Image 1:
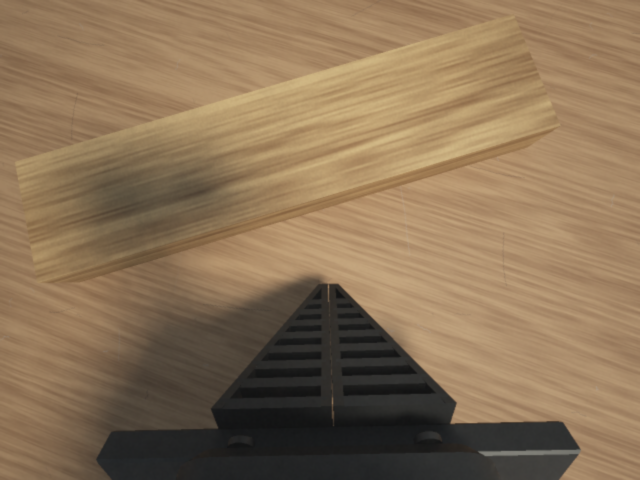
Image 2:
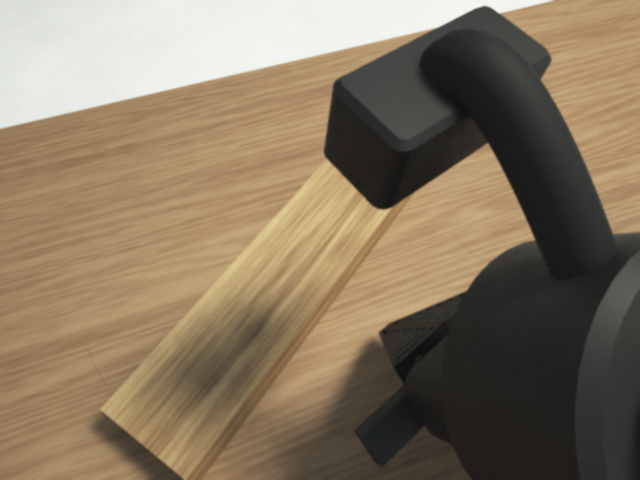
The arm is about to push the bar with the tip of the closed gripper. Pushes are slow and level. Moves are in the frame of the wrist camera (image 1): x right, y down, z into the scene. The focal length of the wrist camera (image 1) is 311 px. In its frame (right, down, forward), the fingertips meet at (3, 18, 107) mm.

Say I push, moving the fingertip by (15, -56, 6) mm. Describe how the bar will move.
It slides, and turns counterclockwise by about 15° (seen from above).

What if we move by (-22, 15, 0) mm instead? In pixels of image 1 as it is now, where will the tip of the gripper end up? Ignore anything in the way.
(265, 338)

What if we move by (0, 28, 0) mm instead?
(328, 375)
